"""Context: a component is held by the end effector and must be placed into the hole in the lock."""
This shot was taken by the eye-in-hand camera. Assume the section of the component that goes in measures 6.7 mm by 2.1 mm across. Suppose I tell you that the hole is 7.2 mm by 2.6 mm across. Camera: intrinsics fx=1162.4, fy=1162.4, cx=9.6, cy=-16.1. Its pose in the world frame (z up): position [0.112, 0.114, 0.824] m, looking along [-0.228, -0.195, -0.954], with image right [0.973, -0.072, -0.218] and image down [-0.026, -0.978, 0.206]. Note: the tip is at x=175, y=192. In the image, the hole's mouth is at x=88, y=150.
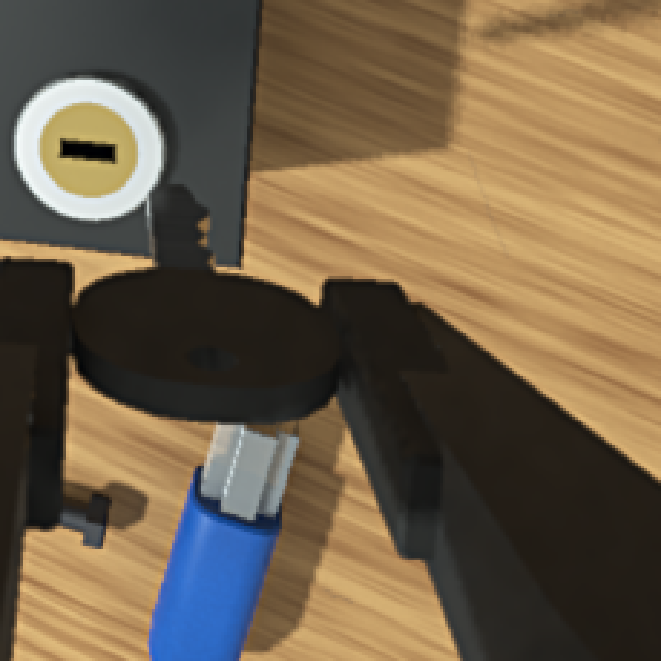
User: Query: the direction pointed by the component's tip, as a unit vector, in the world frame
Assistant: [-0.15, -0.04, -0.99]

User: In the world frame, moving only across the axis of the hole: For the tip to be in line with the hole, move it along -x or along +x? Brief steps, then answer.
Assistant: Move right ≈ -11.4 mm, along [0.94, -0.34, 0.00]
Move to the far side ≈ 2.5 mm, along [-0.34, -0.94, 0.00]
x: -11.4 × 0.94 + 2.5 × -0.34 = -11.6 mm
Final answer: -x

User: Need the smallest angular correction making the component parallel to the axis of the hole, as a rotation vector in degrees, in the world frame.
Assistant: [2, -8, 0]

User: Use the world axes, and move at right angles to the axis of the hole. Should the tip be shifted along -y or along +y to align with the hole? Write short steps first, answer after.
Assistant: Move right ≈ -11.4 mm, along [0.94, -0.34, 0.00]
Move to the far side ≈ 2.5 mm, along [-0.34, -0.94, 0.00]
y: -11.4 × -0.34 + 2.5 × -0.94 = 1.5 mm
Final answer: +y

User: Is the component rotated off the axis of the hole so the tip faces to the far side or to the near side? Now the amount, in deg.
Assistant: far side, 5 degrees

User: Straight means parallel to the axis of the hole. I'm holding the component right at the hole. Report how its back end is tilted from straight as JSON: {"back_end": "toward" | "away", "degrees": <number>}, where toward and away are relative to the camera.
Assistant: {"back_end": "toward", "degrees": 5}

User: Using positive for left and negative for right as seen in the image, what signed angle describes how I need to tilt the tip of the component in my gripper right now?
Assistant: -7°

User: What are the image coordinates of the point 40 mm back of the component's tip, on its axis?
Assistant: x=205, y=356

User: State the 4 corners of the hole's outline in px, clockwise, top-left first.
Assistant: x=60, y=138, x=117, y=143, x=116, y=163, x=59, y=157

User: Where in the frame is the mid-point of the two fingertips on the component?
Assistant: x=194, y=305

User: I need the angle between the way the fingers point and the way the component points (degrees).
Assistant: 0 degrees

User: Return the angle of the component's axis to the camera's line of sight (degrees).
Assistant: 20 degrees

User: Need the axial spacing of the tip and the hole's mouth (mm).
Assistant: 9.6 mm

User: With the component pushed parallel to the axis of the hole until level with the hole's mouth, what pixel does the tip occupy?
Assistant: x=181, y=163

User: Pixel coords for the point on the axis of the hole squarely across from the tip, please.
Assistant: x=75, y=178
